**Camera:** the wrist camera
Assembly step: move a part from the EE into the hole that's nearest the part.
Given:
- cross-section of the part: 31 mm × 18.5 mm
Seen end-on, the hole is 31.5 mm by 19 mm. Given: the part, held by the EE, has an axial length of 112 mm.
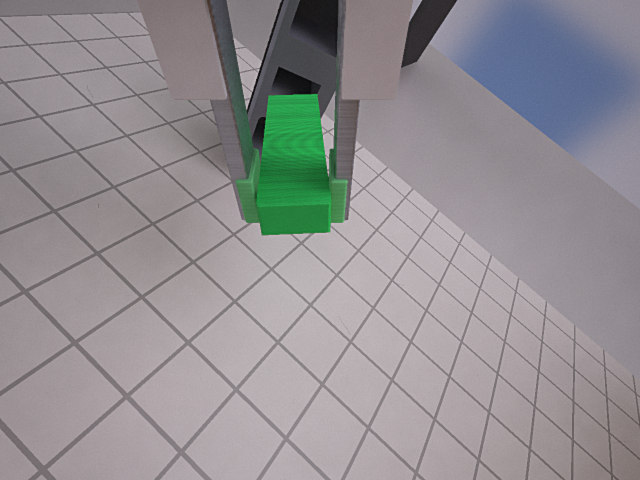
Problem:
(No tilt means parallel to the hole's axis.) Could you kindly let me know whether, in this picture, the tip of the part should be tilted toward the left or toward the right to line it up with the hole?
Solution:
The tip should be tilted toward the right.

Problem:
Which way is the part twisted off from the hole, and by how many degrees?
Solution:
Counterclockwise, 24°

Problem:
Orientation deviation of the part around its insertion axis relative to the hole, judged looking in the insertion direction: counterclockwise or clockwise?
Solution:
counterclockwise

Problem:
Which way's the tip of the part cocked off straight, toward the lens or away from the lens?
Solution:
Away
